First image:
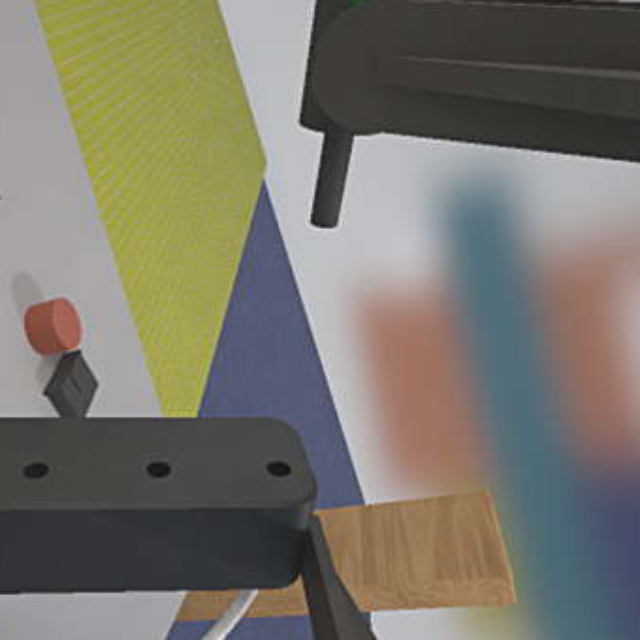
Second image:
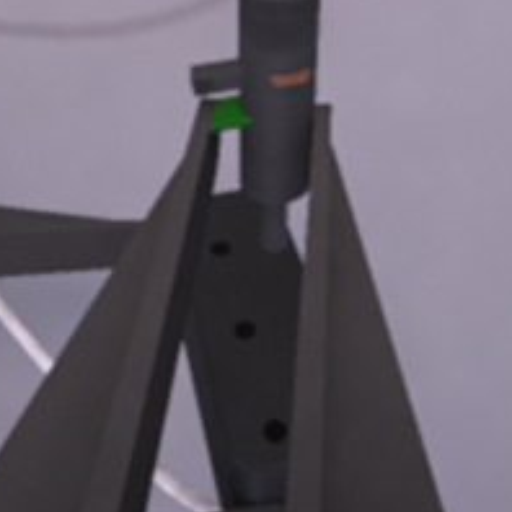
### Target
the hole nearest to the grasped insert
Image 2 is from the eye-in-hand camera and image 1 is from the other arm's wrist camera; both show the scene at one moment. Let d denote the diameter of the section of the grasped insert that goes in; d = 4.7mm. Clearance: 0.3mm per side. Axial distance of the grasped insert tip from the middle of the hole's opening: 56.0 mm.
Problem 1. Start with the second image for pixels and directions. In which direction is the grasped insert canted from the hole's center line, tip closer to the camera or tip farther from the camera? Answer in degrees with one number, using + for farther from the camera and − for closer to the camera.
0.5
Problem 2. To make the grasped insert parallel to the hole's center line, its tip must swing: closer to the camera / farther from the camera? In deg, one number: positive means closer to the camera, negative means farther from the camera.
0.5
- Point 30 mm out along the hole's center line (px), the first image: (298, 349)
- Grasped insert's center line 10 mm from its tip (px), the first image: (334, 163)
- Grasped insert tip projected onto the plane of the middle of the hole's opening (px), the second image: (260, 434)
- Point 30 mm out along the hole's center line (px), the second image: (282, 335)
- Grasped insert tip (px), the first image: (323, 223)
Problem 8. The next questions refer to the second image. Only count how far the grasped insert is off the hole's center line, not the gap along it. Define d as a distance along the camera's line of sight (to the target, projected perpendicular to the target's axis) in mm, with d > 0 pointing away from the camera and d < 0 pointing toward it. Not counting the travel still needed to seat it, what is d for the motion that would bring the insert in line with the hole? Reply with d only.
0.9
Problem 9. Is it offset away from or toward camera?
Toward
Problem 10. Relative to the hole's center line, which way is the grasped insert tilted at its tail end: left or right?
Left
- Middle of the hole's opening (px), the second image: (275, 430)
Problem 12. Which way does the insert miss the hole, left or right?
left
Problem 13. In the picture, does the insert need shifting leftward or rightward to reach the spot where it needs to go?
It needs shifting rightward.
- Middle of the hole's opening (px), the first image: (278, 468)
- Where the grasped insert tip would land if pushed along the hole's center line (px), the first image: (281, 478)
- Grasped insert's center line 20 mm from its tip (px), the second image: (276, 159)
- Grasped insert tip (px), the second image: (274, 242)
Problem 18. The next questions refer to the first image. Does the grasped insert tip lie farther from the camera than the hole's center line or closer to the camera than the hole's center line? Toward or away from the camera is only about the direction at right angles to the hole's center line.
Closer
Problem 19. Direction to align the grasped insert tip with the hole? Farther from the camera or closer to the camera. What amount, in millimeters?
3.0 mm farther
